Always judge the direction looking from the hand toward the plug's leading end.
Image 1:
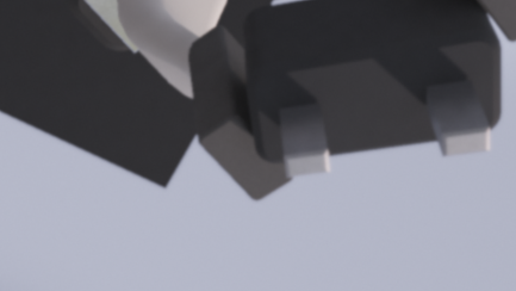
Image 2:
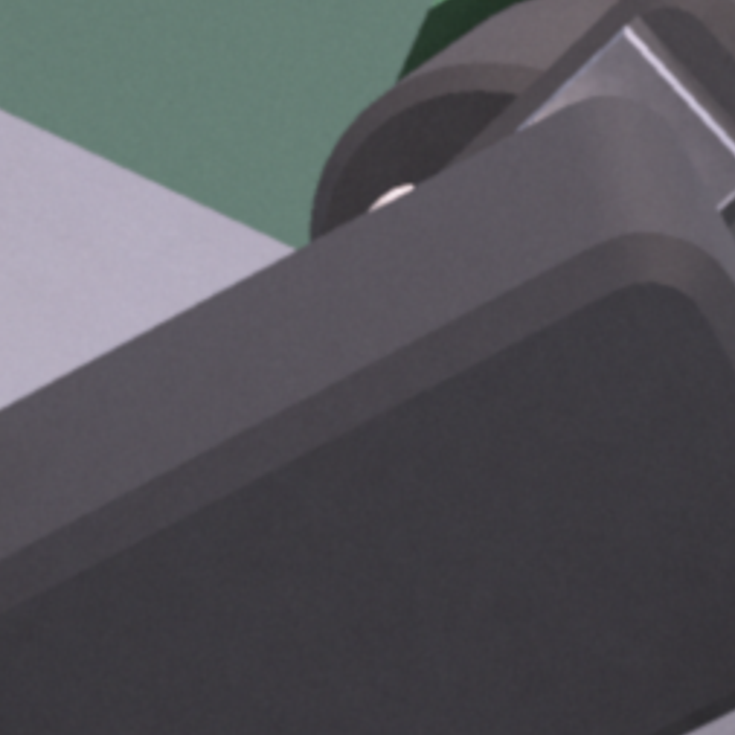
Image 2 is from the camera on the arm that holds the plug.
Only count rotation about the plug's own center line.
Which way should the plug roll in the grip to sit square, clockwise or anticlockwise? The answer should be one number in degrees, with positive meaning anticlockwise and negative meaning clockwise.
-28
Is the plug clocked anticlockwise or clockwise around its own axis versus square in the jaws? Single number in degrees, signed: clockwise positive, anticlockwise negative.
-28
